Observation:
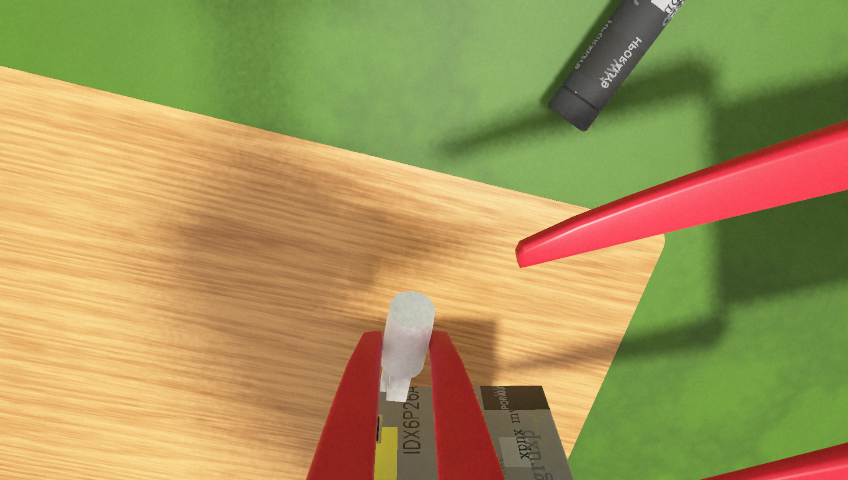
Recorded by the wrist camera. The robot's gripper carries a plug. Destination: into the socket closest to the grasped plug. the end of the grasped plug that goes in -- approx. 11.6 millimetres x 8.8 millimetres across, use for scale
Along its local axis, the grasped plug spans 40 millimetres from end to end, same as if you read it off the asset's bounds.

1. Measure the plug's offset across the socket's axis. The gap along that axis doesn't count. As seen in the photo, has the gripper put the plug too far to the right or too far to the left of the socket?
It has put it too far to the right.
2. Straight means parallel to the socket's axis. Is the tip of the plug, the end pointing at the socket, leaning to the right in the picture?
No
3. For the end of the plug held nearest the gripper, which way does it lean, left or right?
right
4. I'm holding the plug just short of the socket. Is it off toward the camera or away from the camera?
It's off away from the camera.
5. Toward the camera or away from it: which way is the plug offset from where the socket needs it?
Away
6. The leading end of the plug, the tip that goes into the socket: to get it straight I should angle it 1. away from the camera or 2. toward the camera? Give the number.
2
